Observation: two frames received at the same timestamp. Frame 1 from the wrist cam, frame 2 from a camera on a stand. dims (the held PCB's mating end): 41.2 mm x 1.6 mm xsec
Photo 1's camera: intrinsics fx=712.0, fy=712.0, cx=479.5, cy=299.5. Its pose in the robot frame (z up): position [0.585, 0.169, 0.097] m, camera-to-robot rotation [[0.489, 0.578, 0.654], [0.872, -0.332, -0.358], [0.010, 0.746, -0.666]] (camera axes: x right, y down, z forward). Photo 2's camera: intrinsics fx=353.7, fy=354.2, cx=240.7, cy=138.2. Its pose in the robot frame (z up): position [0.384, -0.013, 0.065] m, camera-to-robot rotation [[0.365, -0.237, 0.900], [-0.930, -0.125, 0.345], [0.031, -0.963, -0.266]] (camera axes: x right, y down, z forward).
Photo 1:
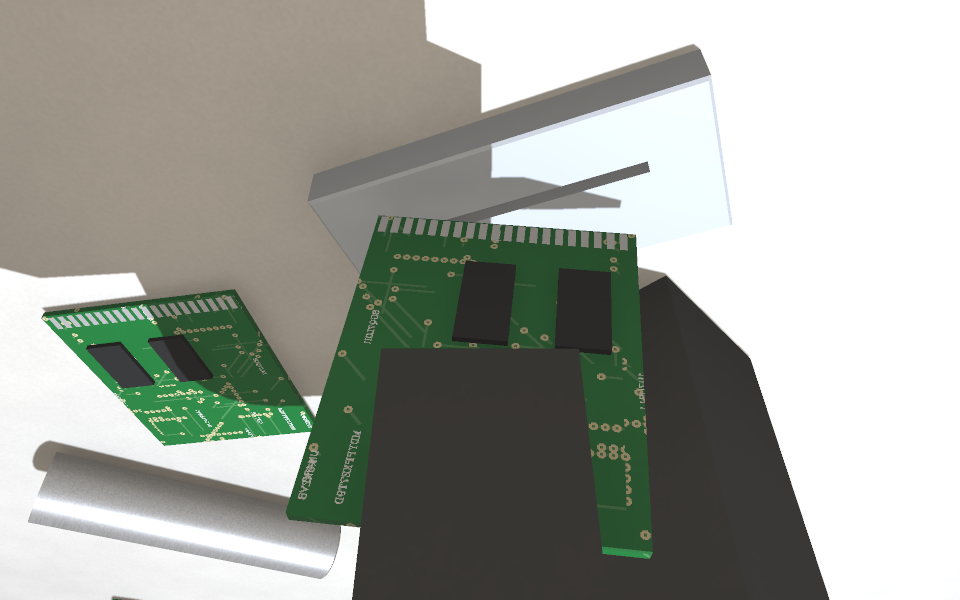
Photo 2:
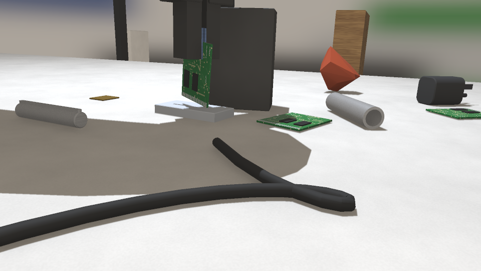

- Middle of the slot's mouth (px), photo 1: [521, 203]
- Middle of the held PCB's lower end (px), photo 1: [505, 227]
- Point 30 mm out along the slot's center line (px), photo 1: [532, 347]
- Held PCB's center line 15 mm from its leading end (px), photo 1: [496, 296]
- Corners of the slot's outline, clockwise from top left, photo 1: [403, 232], [647, 161], [650, 171], [408, 241]
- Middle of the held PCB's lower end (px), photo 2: [194, 101]
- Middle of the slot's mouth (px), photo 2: [191, 106]
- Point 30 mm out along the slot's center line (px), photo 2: [191, 71]
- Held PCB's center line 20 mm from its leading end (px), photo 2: [195, 78]
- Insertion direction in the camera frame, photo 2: [-0.03, 0.96, 0.27]
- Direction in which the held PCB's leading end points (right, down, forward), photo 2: [-0.10, 0.93, 0.36]
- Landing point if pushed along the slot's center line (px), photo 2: [194, 106]
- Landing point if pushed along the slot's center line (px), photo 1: [504, 207]
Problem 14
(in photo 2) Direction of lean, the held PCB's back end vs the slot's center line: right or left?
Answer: Right
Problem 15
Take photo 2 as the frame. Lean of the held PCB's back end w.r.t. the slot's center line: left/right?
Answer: Right
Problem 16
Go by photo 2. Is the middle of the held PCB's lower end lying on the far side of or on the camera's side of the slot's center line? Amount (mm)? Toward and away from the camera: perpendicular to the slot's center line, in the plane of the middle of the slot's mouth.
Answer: 2 mm to the camera's side
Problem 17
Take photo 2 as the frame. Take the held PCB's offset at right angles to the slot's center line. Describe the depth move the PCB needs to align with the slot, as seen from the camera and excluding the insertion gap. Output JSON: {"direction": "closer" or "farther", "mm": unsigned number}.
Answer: {"direction": "farther", "mm": 2}
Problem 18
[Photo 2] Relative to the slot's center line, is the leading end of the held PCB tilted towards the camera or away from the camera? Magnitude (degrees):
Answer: 6 degrees away
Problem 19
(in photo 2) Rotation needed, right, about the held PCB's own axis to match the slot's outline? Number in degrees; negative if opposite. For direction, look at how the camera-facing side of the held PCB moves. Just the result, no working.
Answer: 20
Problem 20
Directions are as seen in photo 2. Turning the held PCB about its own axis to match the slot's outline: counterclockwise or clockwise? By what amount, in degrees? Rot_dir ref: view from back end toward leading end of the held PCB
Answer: 20 degrees counterclockwise
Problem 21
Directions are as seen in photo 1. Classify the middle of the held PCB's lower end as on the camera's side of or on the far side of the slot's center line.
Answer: Far side
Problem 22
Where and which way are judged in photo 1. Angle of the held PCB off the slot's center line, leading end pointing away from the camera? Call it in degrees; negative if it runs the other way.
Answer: 1
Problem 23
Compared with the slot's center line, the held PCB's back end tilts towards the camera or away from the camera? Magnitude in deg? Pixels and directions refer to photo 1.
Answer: 1 degree towards
